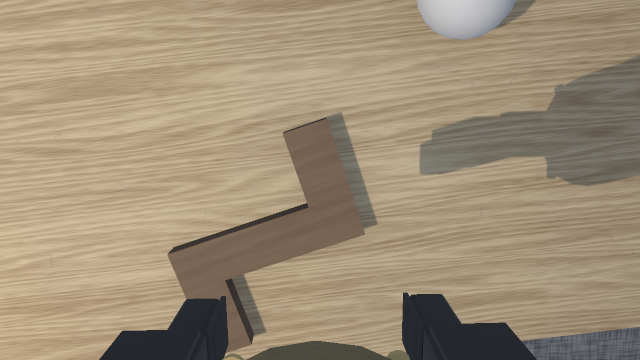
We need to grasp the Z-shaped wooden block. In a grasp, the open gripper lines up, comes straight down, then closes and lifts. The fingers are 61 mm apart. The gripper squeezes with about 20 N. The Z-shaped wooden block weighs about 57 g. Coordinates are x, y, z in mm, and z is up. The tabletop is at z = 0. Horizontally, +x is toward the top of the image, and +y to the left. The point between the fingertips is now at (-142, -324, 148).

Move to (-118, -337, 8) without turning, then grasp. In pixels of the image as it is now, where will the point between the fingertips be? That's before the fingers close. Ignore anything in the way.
(331, 176)

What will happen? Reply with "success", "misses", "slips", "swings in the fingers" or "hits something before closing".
success

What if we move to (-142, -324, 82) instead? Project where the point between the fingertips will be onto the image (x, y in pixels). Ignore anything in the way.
(314, 250)

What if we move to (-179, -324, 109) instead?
(314, 349)
